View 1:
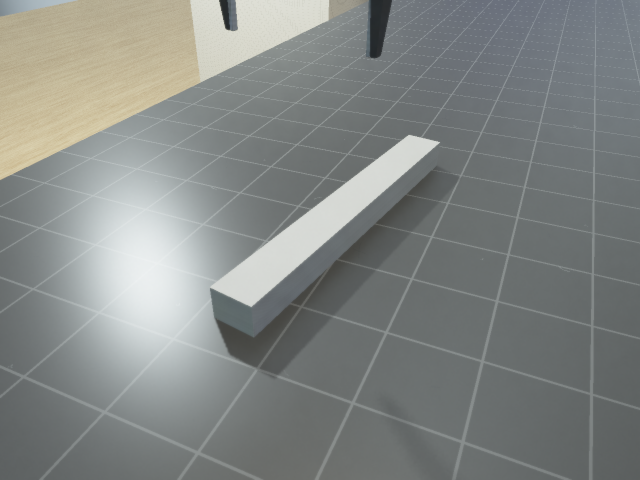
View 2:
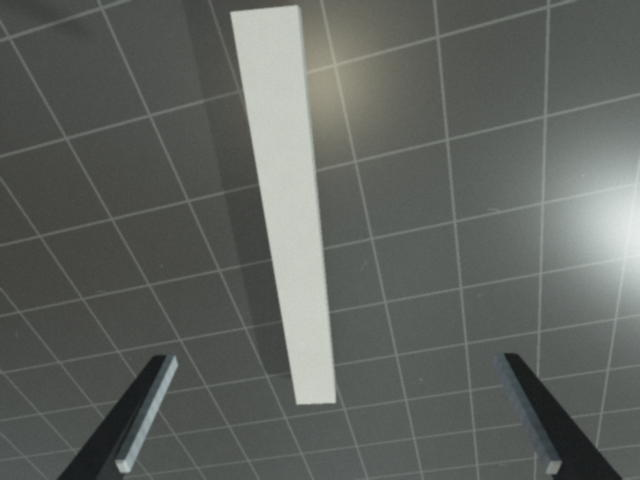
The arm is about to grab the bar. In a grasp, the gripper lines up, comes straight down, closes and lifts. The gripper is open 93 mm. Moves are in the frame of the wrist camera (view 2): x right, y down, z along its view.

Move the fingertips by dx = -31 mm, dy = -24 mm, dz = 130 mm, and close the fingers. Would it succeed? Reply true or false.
true

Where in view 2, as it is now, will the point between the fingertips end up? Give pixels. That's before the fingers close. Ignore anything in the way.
(277, 257)

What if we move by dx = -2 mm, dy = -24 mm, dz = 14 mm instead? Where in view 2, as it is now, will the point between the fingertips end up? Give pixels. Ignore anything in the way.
(324, 273)

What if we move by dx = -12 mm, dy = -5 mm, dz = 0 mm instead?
(293, 340)

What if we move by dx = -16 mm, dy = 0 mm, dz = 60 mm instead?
(292, 317)

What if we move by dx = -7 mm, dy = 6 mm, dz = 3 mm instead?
(308, 374)

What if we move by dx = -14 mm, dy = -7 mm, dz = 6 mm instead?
(287, 328)

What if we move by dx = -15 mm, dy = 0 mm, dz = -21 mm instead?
(272, 385)

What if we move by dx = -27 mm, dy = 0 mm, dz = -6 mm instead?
(237, 364)

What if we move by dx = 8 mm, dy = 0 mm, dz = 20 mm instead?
(354, 340)
